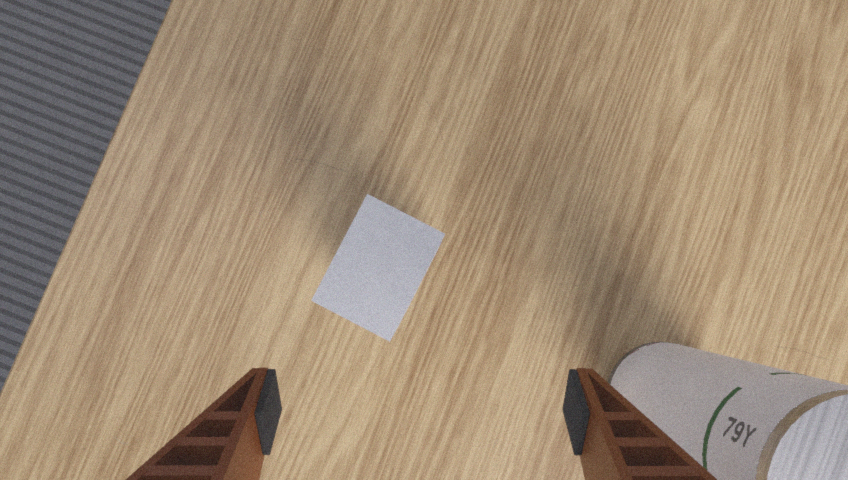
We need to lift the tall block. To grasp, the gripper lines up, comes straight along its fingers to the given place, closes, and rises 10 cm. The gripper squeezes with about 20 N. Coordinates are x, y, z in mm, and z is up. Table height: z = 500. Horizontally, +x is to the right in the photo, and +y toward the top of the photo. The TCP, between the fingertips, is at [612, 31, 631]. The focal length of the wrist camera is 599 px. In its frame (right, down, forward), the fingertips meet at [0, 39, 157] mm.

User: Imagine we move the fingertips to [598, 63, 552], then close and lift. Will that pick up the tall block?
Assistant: Yes.
